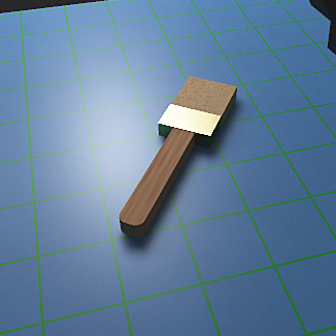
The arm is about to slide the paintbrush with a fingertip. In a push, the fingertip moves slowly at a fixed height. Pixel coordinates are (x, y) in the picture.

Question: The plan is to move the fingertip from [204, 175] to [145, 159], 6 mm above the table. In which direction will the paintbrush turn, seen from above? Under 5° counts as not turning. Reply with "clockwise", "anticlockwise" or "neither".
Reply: clockwise
